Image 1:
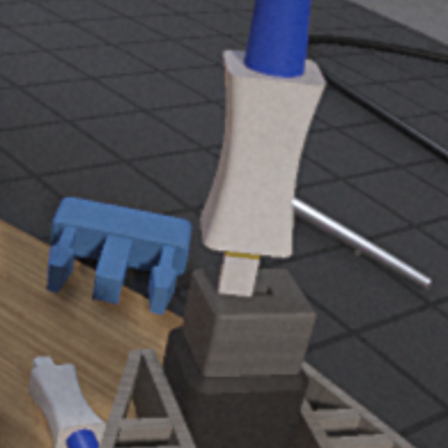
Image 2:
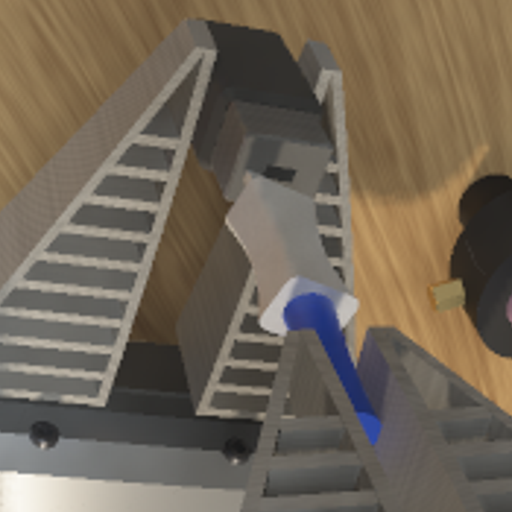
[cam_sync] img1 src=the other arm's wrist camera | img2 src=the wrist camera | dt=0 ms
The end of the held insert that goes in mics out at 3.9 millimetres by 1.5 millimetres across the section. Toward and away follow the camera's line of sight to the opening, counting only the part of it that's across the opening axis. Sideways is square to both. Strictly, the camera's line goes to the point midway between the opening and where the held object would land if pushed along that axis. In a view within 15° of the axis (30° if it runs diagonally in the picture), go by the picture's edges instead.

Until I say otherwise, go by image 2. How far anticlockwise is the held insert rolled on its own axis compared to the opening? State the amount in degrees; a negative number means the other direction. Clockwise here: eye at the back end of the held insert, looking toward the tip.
-14

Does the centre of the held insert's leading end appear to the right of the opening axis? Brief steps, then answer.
Tip at [257, 179], opening at [279, 174]
Gap along the axis ≈ 0.6 mm
Pushed straight in, it lands at [256, 176]
Its miss has a component of 22.3 px to the left
Scale that way ≈ 7.53 px/mm
Offset = 22.3 / 7.53 = 3.0 mm
So: no

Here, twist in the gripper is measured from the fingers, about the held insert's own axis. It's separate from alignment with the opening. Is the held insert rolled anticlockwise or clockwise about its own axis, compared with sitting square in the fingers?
clockwise
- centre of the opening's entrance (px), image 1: [254, 290]
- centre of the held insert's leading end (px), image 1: [234, 291]
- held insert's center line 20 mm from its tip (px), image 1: [263, 132]
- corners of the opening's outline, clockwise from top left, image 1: [235, 285], [268, 285], [274, 294], [240, 295]
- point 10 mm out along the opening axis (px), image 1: [271, 215]
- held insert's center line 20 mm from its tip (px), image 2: [294, 273]
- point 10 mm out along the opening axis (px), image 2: [300, 217]
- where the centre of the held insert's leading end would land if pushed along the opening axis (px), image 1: [233, 295]

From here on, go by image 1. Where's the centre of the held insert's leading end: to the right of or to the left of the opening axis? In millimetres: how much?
2.3 mm left

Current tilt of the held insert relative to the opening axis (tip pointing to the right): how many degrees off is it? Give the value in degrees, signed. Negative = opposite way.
+1
